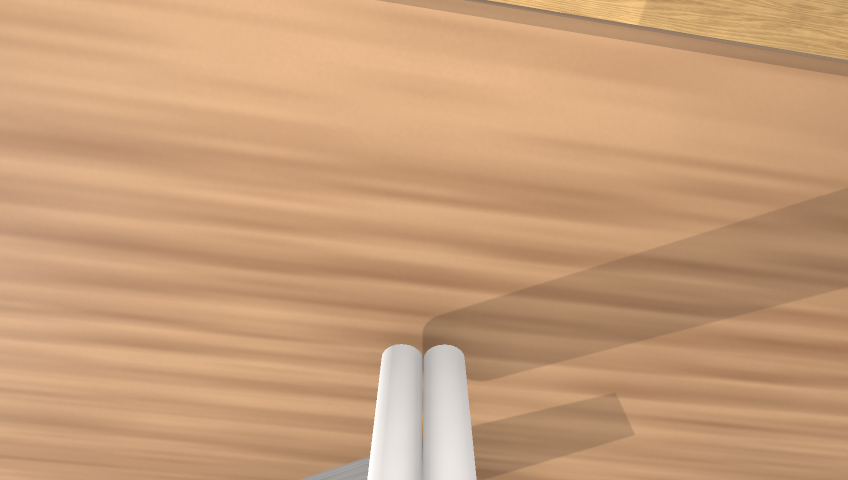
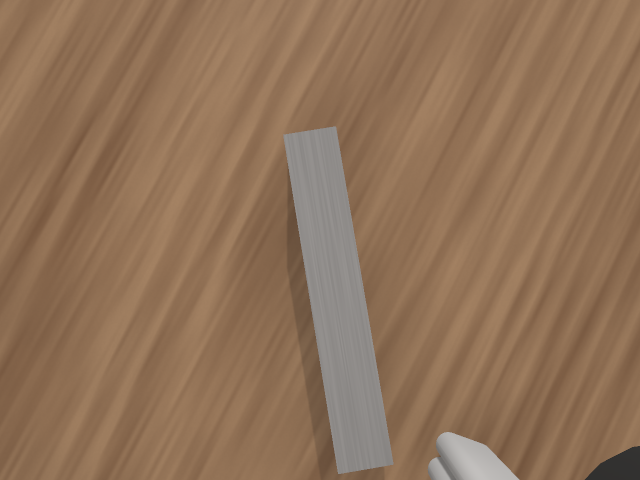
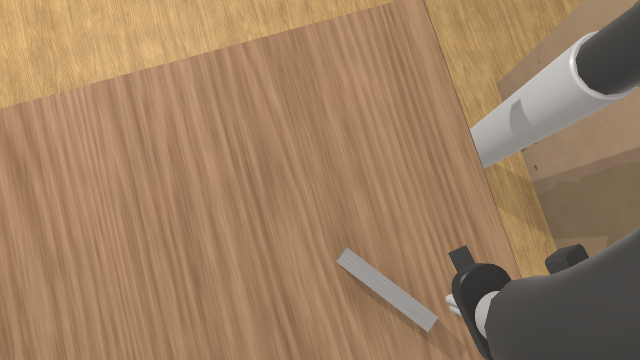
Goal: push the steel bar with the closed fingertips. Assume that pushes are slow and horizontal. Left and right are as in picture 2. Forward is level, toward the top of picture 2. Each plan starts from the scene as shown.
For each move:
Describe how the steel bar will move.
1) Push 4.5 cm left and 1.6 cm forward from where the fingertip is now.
It slides, and turns clockwise by about 15° (seen from above).
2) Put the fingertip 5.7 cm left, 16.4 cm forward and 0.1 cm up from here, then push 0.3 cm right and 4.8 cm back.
It slides along with almost no turn.
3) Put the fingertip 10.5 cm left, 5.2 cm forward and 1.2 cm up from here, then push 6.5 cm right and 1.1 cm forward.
It slides, and turns counterclockwise by about 30° (seen from above).
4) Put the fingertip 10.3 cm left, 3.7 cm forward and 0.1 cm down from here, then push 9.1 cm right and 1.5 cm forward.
It slides, and turns counterclockwise by about 45° (seen from above).
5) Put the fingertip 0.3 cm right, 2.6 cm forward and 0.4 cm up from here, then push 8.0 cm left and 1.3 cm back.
It slides, and turns clockwise by about 40° (seen from above).
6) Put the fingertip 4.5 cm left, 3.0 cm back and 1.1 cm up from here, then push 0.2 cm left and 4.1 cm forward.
It slides along with almost no turn.
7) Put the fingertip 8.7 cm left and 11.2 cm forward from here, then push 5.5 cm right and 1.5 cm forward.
It slides, and turns clockwise by about 35° (seen from above).
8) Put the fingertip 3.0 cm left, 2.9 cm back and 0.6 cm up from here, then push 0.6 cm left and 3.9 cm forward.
It slides along with almost no turn.
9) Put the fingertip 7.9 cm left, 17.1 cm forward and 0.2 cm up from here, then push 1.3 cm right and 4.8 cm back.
It slides along with almost no turn.
